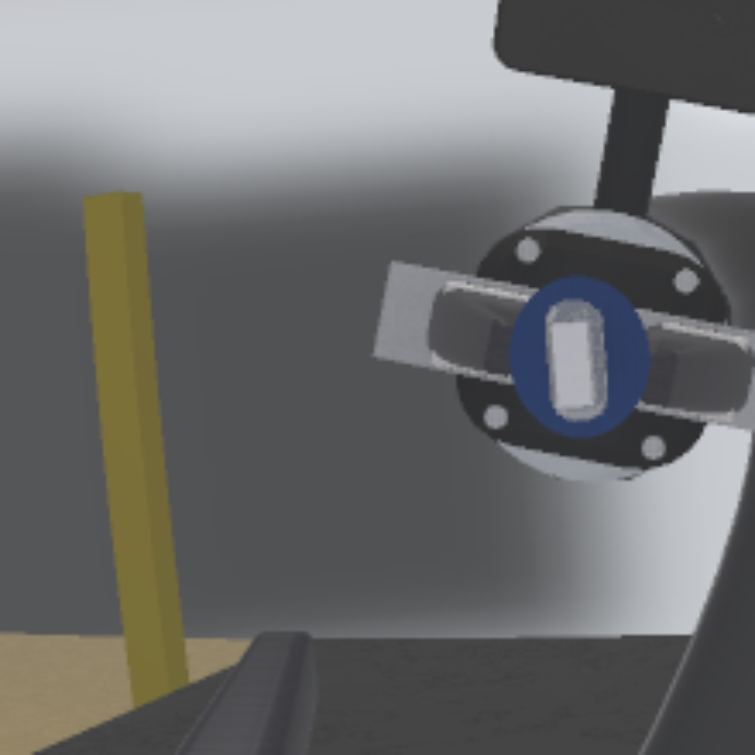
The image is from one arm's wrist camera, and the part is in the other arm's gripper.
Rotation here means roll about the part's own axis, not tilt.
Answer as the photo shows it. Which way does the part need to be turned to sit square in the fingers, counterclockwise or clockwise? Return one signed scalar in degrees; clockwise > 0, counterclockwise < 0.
16
